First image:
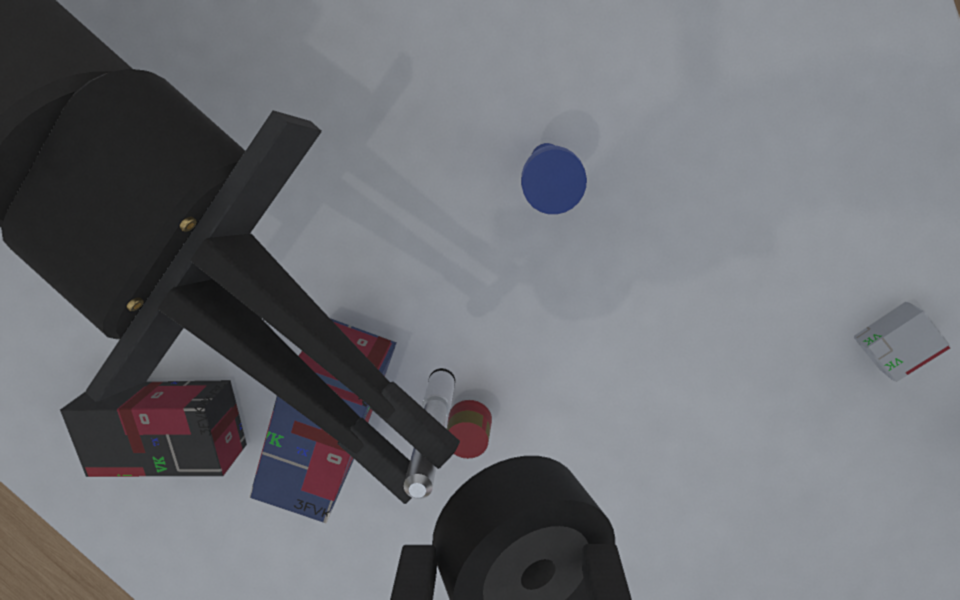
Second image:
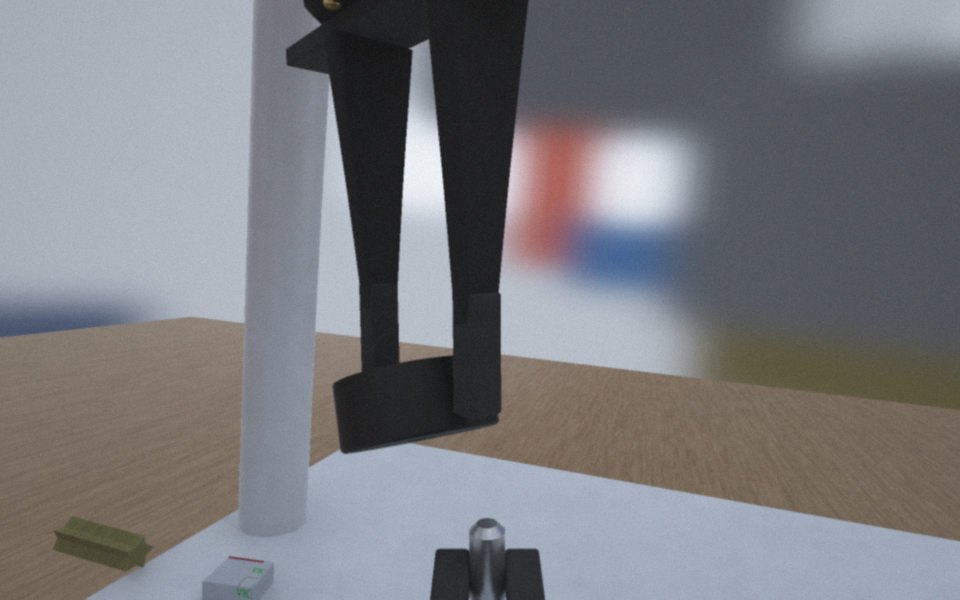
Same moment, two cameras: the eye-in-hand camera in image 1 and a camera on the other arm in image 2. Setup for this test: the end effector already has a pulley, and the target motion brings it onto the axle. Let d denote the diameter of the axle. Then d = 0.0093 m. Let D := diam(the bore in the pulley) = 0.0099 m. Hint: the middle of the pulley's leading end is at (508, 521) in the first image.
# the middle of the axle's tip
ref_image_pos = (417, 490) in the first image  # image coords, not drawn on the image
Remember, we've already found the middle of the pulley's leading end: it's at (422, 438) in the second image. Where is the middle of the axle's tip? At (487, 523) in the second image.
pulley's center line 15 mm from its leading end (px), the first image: (530, 561)

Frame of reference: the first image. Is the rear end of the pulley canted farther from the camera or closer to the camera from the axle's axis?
farther

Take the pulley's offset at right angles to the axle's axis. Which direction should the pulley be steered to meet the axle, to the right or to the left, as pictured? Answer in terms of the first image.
It should be steered to the left.
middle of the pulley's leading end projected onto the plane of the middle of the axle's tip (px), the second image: (422, 486)

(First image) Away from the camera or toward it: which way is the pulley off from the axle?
toward

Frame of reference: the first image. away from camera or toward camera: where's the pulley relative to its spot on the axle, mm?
toward camera, 3.5 mm
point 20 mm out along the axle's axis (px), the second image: (486, 447)
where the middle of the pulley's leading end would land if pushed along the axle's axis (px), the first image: (507, 490)

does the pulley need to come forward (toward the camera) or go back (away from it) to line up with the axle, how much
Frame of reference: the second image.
forward, 22.6 mm

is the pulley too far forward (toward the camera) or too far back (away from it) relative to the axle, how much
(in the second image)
too far back, 22.6 mm
